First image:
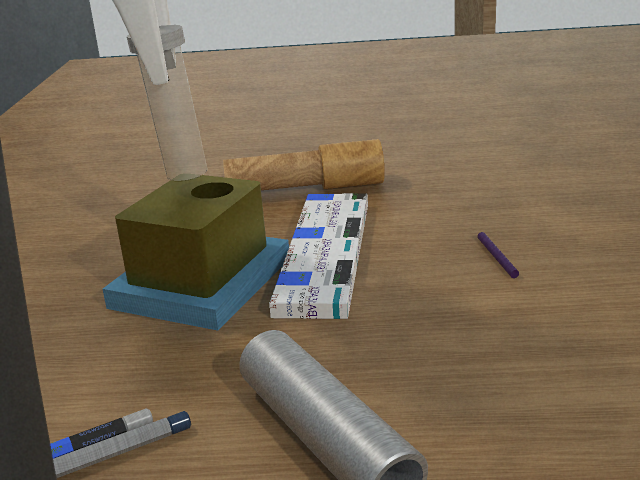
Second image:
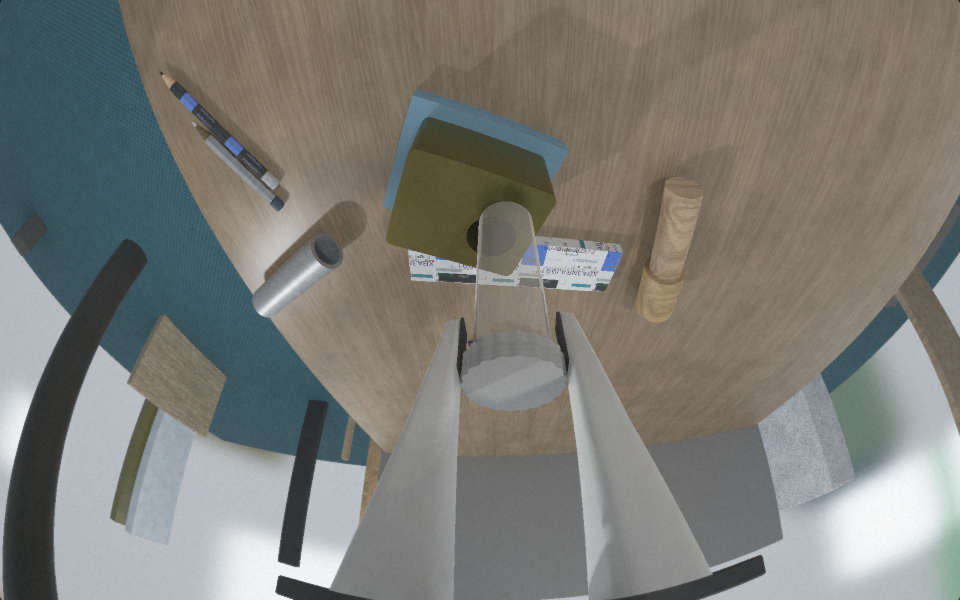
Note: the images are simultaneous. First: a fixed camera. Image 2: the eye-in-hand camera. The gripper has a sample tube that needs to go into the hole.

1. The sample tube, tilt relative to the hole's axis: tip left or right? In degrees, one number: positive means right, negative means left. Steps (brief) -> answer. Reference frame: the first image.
Tip at (187, 174)
50 mm back along its center line: (170, 103)
If it were straight, that would be at (177, 102)
The difference has a component of 6.1 px left
At about 1.55 px/mm, that's 6.1 / 1.55 = 3.9 mm
Its back end leans asin(3.9 / 50) = 4° that way, so its tip points right
Final answer: +4
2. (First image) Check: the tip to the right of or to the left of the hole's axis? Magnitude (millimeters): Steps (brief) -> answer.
Tip at (187, 174), hole at (212, 190)
Gap along the axis ≈ 9.6 mm
Pushed straight in, it lands at (189, 187)
Its miss has a component of 22.3 px left
Scale that way ≈ 1.49 px/mm
Offset = 22.3 / 1.49 = 15.0 mm
Final answer: left, 15.0 mm
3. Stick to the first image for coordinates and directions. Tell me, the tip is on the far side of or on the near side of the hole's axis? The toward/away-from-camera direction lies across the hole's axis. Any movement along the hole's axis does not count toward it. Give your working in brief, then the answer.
The first image: tip at (187, 174), hole at (212, 190)
The second image: tip at (505, 223), hole at (491, 237)
Let g be the gap along the axis, d the offset away from the first image's camera, and s the offset to the right in the first image
s ≈ -15.0 mm
In the first image it looks 12.9 mm out along the axis: 0.93 g + 0.37 d + 0.01 s = 12.9
In the second image it looks 7.6 mm across the axis (right is positive): 0.98 d + 0.21 s = 7.6
Solving: g = 9.7 mm, d = 11.0 mm
Final answer: far side
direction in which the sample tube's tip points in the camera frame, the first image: [0.14, 0.89, 0.43]
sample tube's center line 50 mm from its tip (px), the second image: (509, 288)
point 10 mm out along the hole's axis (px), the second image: (491, 248)
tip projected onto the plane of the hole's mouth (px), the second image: (505, 213)
